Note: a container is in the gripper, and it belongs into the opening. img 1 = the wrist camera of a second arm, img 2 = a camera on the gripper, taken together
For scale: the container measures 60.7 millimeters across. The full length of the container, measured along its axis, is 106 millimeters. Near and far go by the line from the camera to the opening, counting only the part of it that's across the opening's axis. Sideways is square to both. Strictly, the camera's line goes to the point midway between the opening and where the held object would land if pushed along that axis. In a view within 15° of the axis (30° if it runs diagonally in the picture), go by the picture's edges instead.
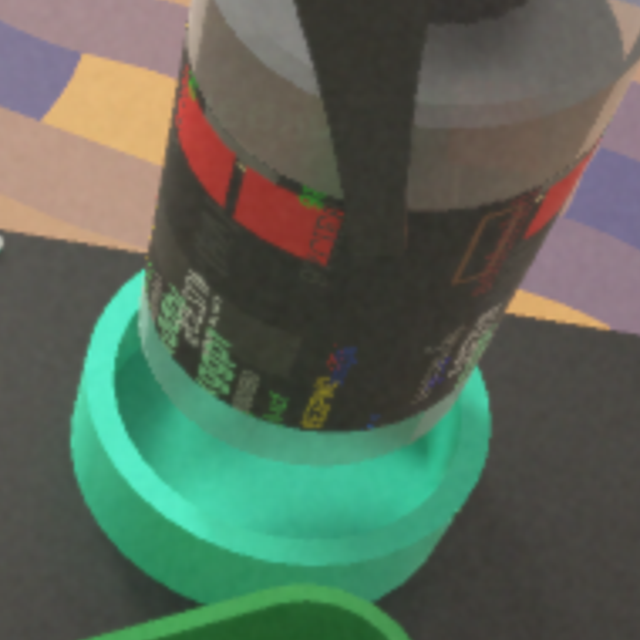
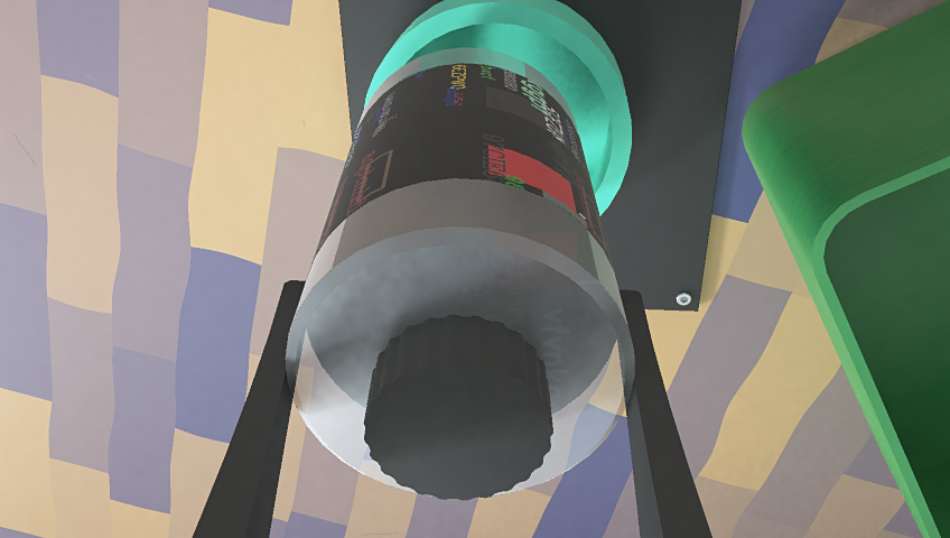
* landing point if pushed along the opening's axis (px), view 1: [287, 362]
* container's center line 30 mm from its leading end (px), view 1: [335, 231]
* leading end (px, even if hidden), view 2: [467, 156]
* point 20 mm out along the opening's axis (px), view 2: [489, 168]
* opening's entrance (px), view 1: [285, 390]
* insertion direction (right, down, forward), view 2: [0.10, -0.49, 0.87]
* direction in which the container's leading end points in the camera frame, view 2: [0.01, -0.54, 0.84]
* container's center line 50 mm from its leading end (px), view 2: [464, 252]
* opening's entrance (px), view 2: [495, 141]
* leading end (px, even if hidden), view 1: [302, 328]
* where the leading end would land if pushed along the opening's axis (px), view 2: [471, 141]
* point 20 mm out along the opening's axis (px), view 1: [313, 326]
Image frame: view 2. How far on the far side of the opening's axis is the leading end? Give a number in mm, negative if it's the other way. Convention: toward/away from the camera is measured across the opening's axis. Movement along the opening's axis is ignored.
1.7
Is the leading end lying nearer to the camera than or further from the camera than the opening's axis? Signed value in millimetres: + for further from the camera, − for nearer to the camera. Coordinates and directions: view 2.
1.7
